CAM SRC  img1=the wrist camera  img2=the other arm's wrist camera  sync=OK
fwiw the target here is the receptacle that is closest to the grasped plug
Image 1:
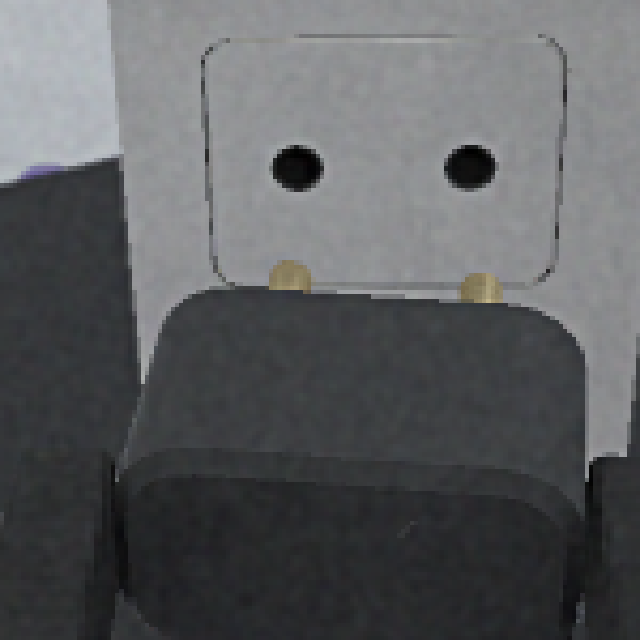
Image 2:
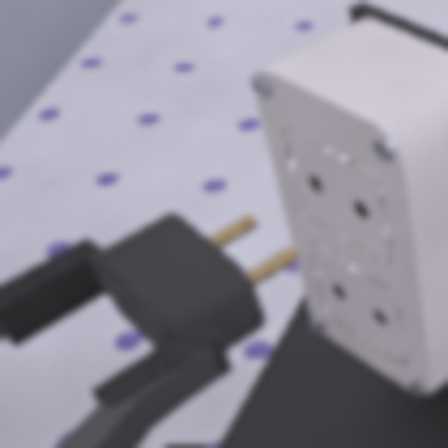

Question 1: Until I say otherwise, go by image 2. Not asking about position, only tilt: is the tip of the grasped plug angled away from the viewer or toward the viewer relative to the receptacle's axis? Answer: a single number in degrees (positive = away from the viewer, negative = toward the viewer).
-6
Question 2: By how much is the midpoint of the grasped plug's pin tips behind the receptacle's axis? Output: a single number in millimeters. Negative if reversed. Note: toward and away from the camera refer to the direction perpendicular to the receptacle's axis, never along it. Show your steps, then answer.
Image 2: tip at [273, 236], receptacle at [338, 196]
Image 1: tip at [386, 281], receptacle at [383, 168]
Let g be the gap along the axis, d the offset away from image 2's camera, and s the offset downward in image 2
s ≈ 0.0 mm
In image 2 it looks 20.3 mm out along the axis: 0.88 g + 0.48 d = 20.3
In image 1 it looks 0.1 mm across the axis (right is positive): -0.77 d + 0.64 s = 0.1
Solving: g = 23.1 mm, d = -0.1 mm
So: -0.1
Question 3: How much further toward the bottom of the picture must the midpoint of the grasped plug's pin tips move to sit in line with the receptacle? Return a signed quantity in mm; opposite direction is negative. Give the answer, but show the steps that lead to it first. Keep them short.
Tip at [273, 236], receptacle at [338, 196]
Gap along the axis ≈ 23.2 mm
Pushed straight in, it lands at [338, 196]
Its miss has a component of 0.1 px toward the bottom of the picture
Scale that way ≈ 3.7 px/mm
Offset = 0.1 / 3.7 = 0.0 mm
So: 0.0
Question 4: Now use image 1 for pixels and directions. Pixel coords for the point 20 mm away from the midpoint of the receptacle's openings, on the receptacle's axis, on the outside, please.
[385, 264]
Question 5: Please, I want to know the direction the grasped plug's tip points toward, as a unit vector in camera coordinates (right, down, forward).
[0.10, -0.62, 0.77]
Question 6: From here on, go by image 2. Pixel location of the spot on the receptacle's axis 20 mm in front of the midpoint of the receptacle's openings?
[282, 230]
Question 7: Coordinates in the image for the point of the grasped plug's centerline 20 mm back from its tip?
[210, 273]
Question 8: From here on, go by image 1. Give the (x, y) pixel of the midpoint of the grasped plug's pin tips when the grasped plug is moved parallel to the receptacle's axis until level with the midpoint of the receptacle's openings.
[384, 168]
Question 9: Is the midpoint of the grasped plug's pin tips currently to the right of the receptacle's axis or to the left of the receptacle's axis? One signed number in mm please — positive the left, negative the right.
-0.1
